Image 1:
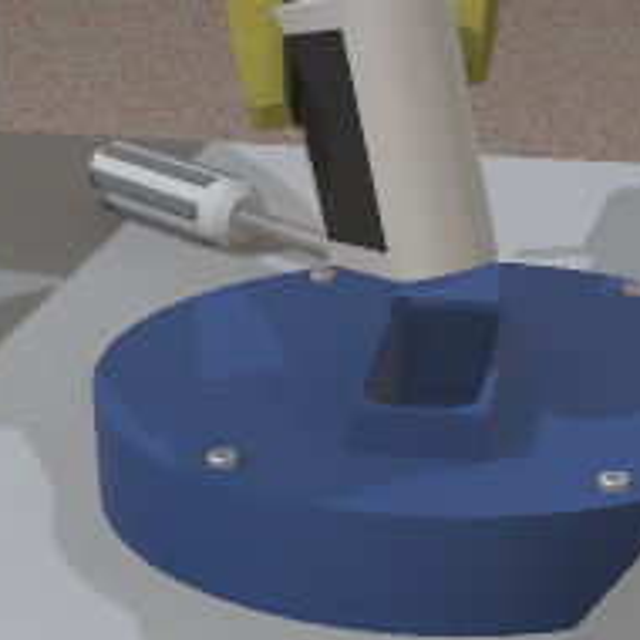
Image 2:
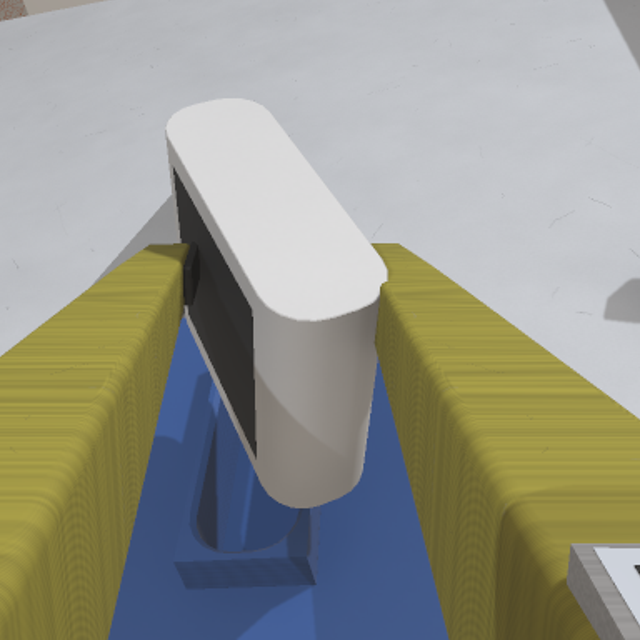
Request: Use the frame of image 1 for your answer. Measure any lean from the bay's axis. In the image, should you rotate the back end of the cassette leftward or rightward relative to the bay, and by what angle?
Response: Rightward, 13°

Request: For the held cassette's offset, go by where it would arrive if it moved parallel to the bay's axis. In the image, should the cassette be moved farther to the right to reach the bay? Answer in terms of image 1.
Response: Yes

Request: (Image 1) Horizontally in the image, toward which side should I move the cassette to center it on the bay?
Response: The right.

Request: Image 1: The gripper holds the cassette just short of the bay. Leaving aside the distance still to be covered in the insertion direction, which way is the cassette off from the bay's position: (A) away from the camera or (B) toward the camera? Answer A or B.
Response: A

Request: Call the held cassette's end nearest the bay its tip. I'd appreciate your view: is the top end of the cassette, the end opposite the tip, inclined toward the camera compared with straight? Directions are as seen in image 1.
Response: No

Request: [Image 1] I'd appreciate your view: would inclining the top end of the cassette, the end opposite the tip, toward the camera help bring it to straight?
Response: Yes
